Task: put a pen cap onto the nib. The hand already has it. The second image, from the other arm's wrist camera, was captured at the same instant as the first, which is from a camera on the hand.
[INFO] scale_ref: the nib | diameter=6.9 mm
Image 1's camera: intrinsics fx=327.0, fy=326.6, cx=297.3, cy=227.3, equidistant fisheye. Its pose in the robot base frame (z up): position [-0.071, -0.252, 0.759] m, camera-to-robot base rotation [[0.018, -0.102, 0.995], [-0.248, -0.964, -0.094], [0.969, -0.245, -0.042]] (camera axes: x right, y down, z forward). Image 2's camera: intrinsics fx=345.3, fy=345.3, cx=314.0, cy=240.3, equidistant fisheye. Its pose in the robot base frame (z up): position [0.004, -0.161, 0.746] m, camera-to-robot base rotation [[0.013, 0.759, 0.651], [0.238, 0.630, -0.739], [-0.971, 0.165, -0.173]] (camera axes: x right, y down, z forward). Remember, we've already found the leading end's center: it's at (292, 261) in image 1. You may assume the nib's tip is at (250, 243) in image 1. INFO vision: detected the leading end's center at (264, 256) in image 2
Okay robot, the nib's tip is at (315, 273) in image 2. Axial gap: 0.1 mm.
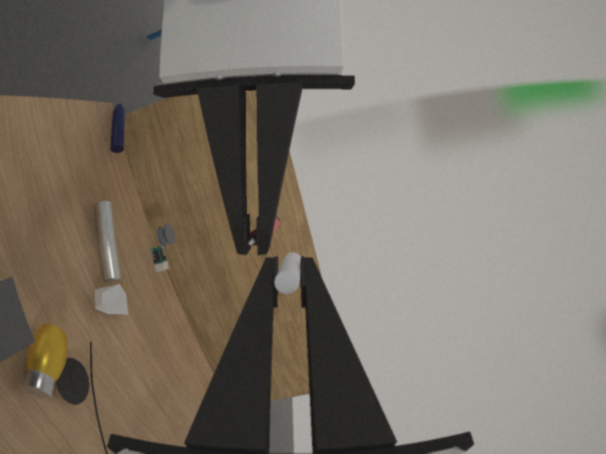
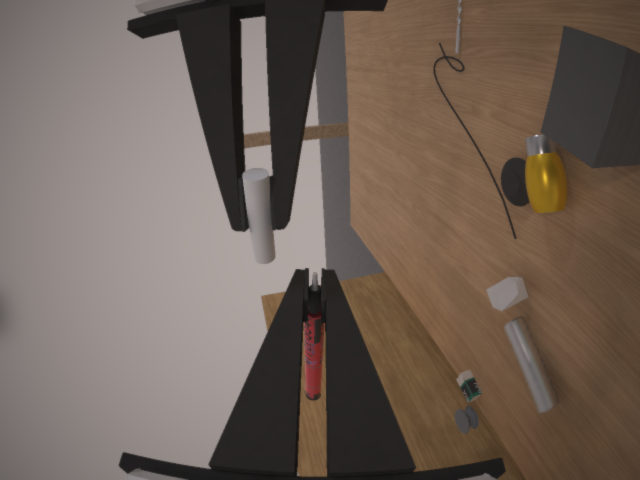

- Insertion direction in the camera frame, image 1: [0.04, -0.11, 0.99]
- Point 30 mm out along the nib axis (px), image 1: (240, 252)
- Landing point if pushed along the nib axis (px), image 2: (264, 257)
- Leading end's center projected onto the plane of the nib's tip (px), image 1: (292, 261)
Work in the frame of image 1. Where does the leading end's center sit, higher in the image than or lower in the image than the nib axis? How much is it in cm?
1.08 cm lower
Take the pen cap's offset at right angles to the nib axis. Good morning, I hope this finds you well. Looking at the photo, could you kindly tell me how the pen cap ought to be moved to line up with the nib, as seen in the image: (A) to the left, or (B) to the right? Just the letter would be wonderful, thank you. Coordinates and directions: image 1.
A
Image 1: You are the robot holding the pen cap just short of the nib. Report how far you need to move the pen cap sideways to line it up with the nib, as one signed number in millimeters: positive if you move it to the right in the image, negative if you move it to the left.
-25.3 mm
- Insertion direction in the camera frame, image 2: [-0.01, 0.76, 0.65]
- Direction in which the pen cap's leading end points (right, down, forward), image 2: [-0.01, 0.76, 0.65]
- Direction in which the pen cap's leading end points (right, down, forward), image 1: [0.04, -0.11, 0.99]
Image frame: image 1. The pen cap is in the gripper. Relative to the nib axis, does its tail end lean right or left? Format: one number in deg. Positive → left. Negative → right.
0
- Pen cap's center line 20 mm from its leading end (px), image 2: (260, 225)
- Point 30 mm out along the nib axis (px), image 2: (315, 222)
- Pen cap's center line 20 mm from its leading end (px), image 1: (290, 269)
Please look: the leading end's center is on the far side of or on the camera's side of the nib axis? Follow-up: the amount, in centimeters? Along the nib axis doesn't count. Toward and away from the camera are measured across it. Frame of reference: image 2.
1.33 cm to the far side
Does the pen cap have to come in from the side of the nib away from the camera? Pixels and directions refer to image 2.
Yes
